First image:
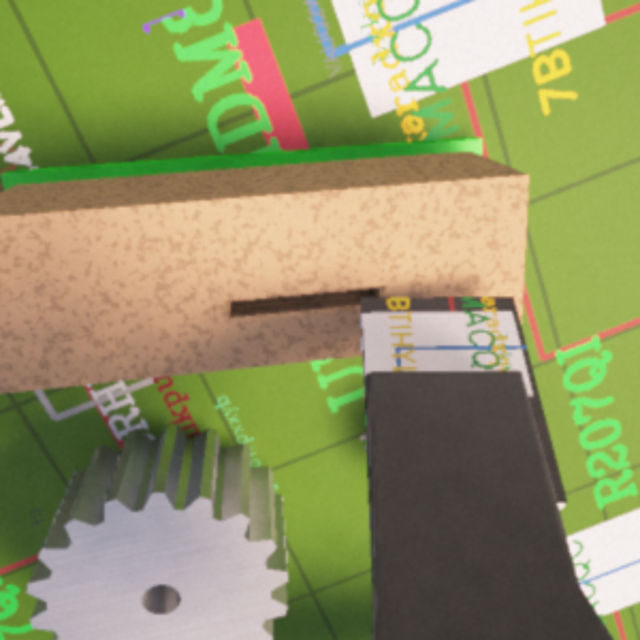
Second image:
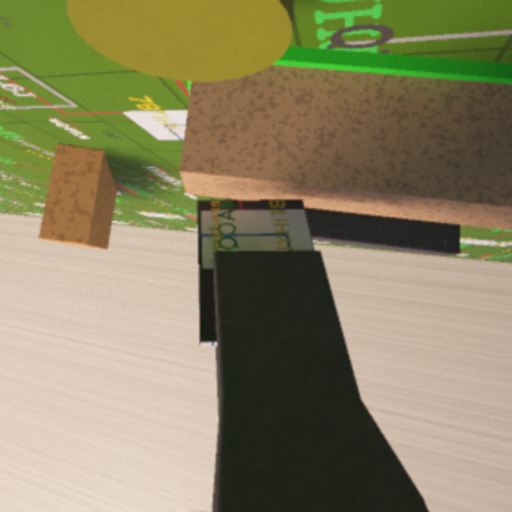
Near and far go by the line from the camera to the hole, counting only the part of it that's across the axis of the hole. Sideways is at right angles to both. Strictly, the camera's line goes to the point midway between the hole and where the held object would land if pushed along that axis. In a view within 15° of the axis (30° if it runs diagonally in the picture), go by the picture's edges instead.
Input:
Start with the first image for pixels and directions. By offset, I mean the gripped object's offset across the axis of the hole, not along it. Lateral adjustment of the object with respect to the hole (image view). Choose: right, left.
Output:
Left

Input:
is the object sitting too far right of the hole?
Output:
yes

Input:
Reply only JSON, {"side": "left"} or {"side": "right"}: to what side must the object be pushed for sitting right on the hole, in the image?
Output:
{"side": "left"}

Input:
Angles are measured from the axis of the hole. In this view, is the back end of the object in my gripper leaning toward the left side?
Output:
Yes

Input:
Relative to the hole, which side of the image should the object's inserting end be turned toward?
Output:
Left

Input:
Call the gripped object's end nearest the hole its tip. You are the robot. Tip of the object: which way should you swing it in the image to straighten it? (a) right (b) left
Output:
b

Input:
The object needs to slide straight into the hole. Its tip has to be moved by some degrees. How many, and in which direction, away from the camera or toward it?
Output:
25 degrees, away from the camera.

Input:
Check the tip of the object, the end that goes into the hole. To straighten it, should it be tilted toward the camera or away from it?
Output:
Away from it

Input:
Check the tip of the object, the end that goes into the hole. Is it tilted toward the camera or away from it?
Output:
Toward the camera
